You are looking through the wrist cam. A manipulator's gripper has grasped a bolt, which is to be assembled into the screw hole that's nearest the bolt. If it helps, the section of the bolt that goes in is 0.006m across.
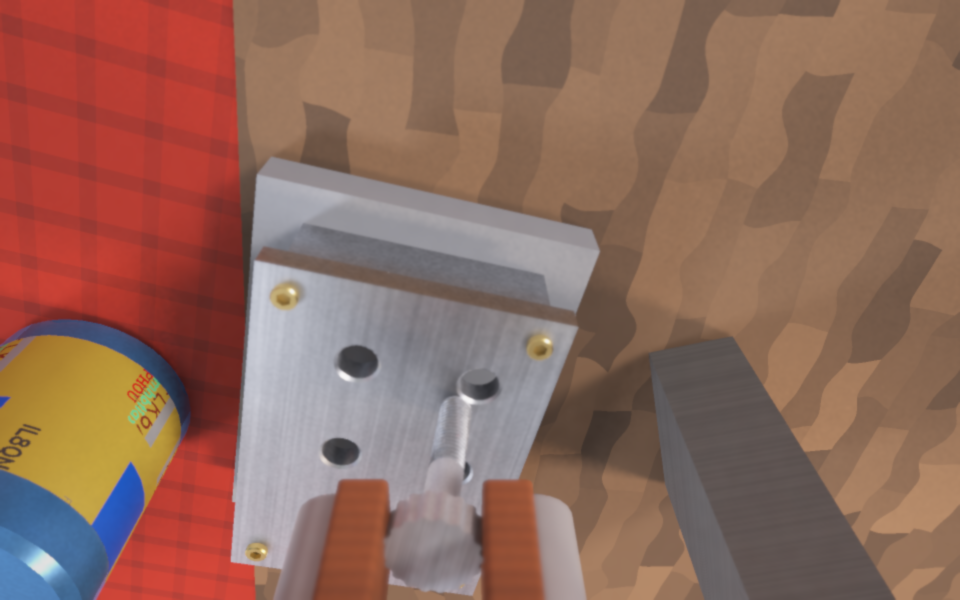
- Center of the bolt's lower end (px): (456, 408)
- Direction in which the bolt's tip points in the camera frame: [0.06, -0.44, 0.90]
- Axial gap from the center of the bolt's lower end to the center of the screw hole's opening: 0 mm
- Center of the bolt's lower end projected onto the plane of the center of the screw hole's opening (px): (456, 406)
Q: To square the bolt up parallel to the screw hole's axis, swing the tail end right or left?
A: Right
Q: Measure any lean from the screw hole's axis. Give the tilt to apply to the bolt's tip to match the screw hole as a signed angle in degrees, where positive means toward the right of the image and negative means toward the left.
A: -5°
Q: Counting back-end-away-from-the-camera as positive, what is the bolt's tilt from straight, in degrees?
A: -5 degrees
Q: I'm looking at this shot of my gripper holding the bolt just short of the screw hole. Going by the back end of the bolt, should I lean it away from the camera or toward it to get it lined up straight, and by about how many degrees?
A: Away from the camera, 5°
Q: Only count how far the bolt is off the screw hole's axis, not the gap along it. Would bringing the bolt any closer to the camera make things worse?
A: No
